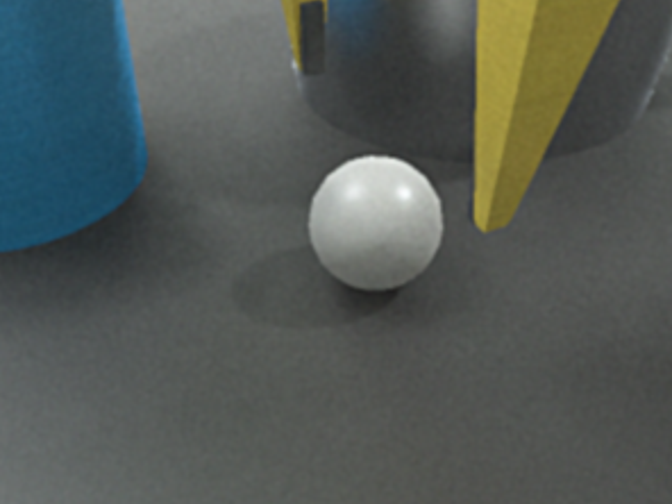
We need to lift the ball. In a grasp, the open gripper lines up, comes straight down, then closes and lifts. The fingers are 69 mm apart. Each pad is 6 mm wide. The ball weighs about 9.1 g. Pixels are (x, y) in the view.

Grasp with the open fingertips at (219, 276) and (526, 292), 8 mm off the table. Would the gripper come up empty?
Yes
